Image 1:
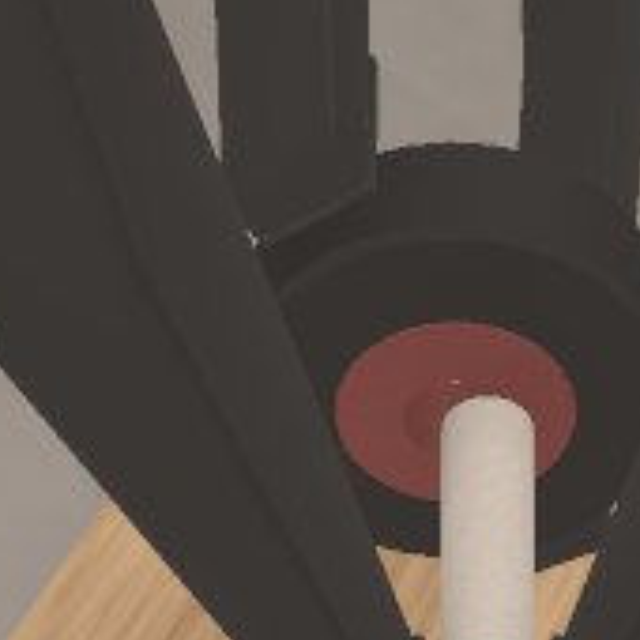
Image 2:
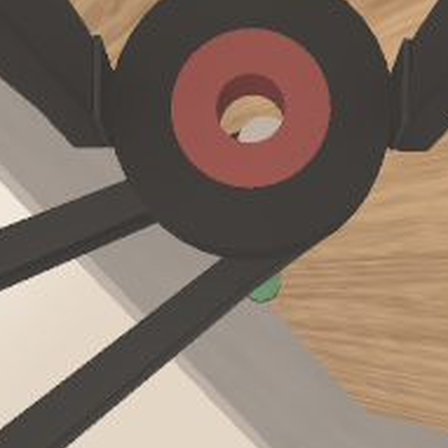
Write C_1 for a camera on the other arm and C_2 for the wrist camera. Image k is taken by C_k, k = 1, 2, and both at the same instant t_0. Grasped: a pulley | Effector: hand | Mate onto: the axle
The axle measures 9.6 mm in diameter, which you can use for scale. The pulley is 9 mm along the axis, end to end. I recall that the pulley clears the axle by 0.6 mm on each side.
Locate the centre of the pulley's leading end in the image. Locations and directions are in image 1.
(455, 420)
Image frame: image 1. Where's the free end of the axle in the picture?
(487, 432)
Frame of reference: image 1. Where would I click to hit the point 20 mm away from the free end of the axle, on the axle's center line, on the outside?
(487, 271)
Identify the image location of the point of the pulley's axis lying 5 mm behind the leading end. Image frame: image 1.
(455, 377)
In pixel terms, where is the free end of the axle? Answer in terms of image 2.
(265, 144)
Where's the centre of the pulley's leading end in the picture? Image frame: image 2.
(252, 127)
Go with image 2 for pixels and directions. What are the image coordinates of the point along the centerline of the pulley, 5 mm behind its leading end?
(251, 117)
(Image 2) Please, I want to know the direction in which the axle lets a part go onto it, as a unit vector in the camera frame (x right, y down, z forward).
[0.00, -0.01, 1.00]
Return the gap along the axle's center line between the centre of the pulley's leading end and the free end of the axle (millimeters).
0.8 mm
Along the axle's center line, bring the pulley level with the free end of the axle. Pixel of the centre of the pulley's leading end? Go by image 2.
(252, 129)
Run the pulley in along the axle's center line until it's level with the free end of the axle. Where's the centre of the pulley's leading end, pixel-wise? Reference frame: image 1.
(455, 426)
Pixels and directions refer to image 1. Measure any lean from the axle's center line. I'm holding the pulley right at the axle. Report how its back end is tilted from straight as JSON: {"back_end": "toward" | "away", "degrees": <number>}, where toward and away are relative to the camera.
{"back_end": "toward", "degrees": 2}
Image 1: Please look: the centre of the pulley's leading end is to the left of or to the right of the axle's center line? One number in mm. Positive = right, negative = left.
-3.3
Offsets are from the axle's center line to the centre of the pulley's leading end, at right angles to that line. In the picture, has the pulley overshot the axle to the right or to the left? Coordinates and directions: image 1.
It has overshot to the left.
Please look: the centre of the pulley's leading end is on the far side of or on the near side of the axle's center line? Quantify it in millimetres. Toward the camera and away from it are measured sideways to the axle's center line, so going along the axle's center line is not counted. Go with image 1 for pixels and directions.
Near side, 0.8 mm
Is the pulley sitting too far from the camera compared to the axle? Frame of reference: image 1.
No
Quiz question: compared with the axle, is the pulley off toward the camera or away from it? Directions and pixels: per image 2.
Away from it
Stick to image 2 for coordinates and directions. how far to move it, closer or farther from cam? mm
closer, 2.5 mm
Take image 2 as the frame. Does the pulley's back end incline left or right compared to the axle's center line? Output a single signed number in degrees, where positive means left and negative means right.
2
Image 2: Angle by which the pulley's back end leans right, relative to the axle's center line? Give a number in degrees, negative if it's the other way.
-2
